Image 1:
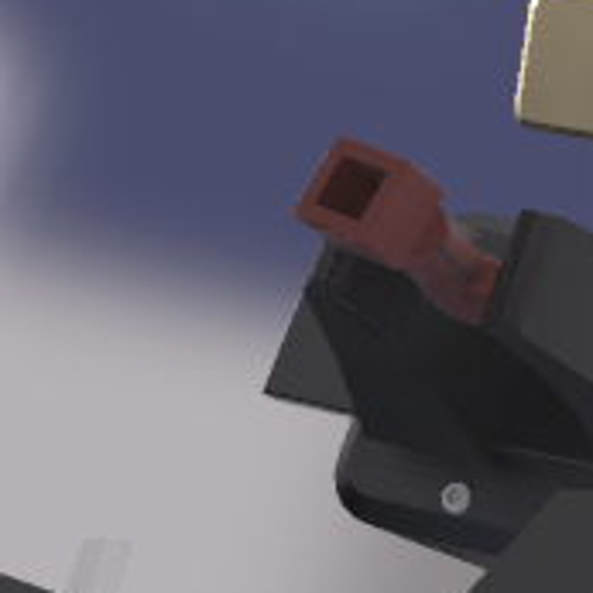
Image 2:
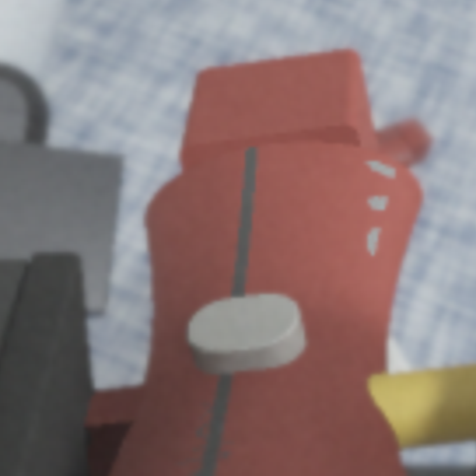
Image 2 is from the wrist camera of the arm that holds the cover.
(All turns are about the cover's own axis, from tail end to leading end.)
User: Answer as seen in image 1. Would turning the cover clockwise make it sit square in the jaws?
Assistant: No

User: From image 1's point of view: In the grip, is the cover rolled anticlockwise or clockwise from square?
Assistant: Clockwise

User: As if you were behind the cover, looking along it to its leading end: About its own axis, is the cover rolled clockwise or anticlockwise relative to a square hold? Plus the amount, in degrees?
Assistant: 10 deg anticlockwise
